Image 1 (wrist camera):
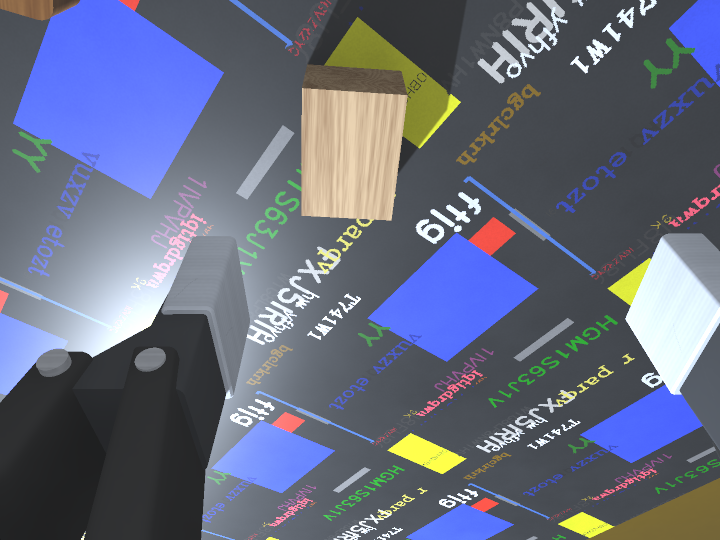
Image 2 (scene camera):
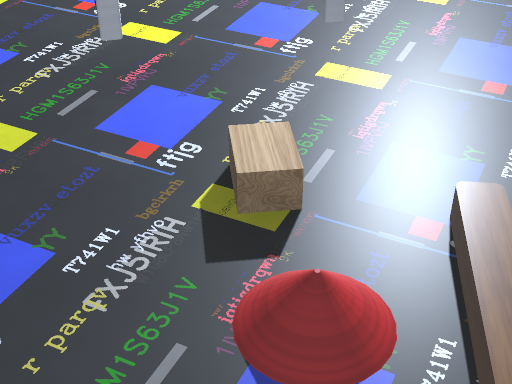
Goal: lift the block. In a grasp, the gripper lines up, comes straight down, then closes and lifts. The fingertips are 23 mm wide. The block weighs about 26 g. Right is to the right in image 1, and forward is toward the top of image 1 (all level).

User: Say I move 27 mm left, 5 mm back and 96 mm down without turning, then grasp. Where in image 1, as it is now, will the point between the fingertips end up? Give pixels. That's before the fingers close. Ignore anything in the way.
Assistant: (336, 133)

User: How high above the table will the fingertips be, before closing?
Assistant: 5 mm

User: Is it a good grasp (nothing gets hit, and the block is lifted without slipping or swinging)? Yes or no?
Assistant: Yes

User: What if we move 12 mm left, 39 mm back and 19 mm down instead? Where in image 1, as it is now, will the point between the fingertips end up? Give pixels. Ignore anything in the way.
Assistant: (382, 341)

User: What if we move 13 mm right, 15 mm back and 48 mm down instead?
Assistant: (458, 222)
